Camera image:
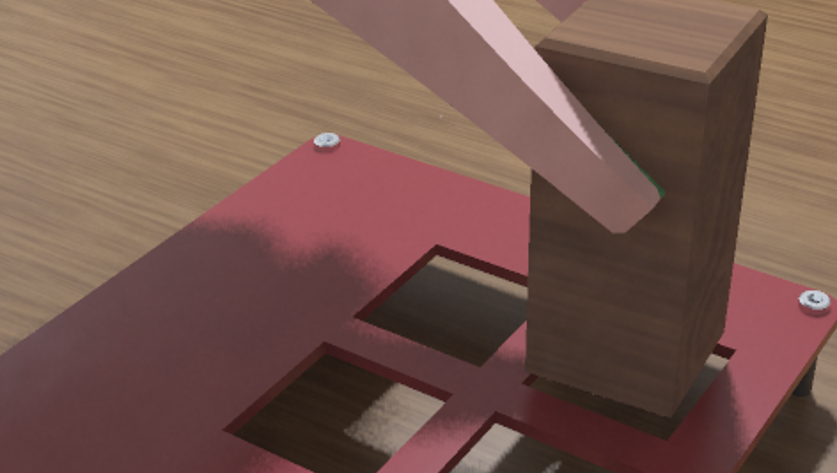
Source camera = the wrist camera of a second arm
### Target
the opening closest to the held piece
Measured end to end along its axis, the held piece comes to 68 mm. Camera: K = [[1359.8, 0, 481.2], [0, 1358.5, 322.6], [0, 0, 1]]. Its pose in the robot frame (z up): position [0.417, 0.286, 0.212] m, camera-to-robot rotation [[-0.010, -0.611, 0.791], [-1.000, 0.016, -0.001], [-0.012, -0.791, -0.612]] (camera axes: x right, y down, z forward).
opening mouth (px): (630, 366)
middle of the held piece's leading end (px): (626, 356)
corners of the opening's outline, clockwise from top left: (598, 301), (736, 350), (667, 441), (521, 383)
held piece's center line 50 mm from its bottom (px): (646, 122)
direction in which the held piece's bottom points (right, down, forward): [-0.01, 0.81, 0.59]
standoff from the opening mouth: 2 mm
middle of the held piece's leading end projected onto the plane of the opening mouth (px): (625, 364)

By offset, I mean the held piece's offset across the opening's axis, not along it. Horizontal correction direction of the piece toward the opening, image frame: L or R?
R

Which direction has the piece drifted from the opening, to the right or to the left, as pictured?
It has drifted to the left.

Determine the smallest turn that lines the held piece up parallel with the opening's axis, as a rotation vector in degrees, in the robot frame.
[-1, -1, 0]

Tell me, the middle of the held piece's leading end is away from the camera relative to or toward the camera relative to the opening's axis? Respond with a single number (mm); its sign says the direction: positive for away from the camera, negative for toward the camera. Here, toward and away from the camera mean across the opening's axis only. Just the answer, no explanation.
1

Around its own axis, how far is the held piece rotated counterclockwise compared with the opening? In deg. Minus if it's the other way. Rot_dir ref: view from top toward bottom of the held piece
5

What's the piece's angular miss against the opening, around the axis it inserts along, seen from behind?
5 degrees counterclockwise

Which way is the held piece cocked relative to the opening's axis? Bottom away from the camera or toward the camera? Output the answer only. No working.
toward

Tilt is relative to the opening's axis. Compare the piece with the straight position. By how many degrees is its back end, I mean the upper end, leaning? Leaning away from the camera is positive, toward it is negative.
+2°

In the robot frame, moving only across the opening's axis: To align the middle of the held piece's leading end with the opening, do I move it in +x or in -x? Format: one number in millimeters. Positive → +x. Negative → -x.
-1

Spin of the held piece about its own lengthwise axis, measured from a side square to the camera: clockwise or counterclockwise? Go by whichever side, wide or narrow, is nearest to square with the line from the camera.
clockwise

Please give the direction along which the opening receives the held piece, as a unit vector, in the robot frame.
[0.00, 0.00, -1.00]
